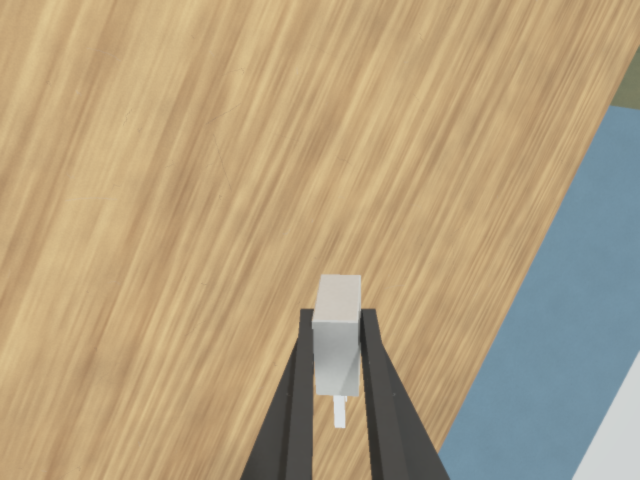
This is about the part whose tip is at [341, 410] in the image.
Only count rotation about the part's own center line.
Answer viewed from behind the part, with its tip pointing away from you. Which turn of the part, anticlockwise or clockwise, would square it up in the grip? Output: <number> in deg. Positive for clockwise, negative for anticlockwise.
-6
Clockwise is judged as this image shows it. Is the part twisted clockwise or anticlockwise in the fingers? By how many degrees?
Clockwise, 6°
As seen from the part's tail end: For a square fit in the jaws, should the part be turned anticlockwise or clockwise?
Anticlockwise
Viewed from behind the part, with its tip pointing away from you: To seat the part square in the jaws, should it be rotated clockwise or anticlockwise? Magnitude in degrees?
Anticlockwise, 6°
